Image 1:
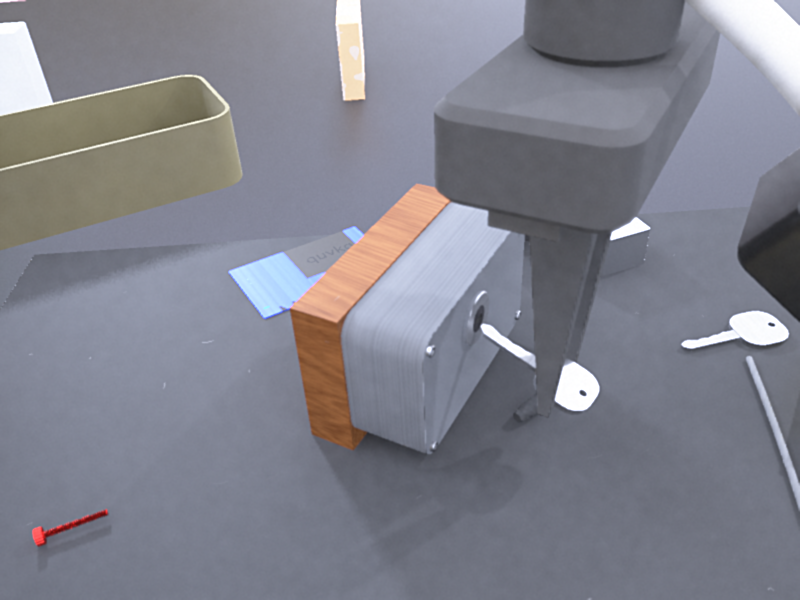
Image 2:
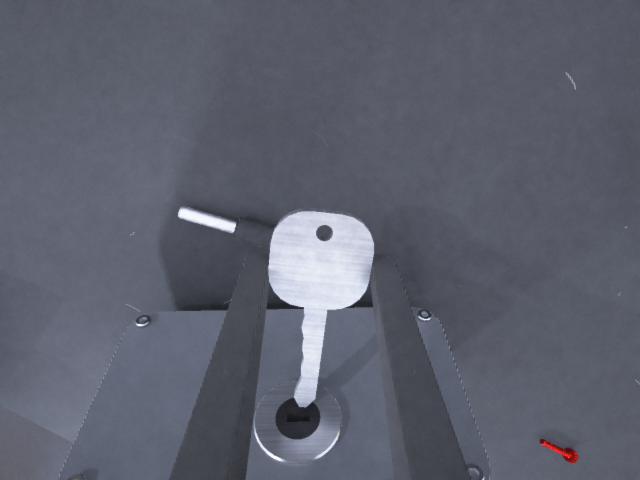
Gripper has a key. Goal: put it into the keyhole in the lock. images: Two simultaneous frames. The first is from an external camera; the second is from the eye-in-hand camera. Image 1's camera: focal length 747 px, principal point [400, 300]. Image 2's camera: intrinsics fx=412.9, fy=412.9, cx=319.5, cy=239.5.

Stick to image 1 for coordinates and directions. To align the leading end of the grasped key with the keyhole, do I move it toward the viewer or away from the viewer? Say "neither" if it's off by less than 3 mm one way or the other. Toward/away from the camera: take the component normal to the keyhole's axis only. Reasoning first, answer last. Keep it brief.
Image 1: tip at [481, 326], keyhole at [478, 318]
Image 2: tip at [302, 404], keyhole at [297, 417]
Let g be the gap along the axis, d the offset away from image 1's camera, and s the offset downward in image 1
s ≈ 3.0 mm
In image 1 it looks 1.9 mm out along the axis: 0.95 g + 0.3 d = 1.9
In image 2 it looks 1.5 mm across the axis (right is positive): -0.7 d + 0.71 s = 1.5
Solving: g = 1.7 mm, d = 0.9 mm
=> neither
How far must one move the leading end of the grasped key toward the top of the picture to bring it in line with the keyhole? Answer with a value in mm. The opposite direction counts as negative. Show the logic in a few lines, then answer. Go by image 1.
Tip at [481, 326], keyhole at [478, 318]
Gap along the axis ≈ 1.7 mm
Pushed straight in, it lands at [477, 325]
Its miss has a component of 7.1 px toward the bottom of the picture
Scale that way ≈ 2.34 px/mm
Offset = 7.1 / 2.34 = 3.0 mm
=> 3.0
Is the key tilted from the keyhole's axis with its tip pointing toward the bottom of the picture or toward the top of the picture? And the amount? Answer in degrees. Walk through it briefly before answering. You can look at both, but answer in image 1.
Tip at [481, 326]
50 mm back along its center line: [581, 395]
If it were straight, that would be at [596, 360]
The difference has a component of 38.7 px toward the bottom of the picture
At about 2.48 px/mm, that's 38.7 / 2.48 = 15.6 mm
Its back end leans asin(15.6 / 50) = 18° that way, so its tip points toward the top of the picture
=> 18 deg up
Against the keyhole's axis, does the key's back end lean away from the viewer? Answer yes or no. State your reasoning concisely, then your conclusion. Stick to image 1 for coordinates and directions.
If it were straight, the key would be seen about 73° from end-on
It's seen about 80° from end-on
Its back end leans 80 - 73 = 7° away from the viewer, so its tip points toward the viewer
=> Yes
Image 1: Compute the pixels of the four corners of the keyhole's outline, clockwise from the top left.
[481, 312], [481, 316], [475, 325], [475, 320]
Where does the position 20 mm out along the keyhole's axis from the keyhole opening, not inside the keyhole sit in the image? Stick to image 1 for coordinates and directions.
[523, 331]
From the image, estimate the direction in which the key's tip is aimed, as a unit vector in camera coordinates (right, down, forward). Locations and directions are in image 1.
[-0.79, -0.55, 0.28]
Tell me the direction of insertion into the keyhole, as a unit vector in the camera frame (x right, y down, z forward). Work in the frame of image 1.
[-0.88, -0.25, 0.40]
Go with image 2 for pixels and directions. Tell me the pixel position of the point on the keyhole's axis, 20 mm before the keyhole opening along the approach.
[295, 372]
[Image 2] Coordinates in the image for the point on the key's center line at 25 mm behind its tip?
[312, 324]
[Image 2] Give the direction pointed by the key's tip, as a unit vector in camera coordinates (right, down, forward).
[-0.12, 0.94, 0.31]
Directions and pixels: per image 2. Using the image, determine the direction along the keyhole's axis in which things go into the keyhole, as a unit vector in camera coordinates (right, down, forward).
[0.00, 0.80, 0.60]
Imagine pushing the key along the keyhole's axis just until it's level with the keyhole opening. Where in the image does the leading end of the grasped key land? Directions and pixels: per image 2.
[302, 407]
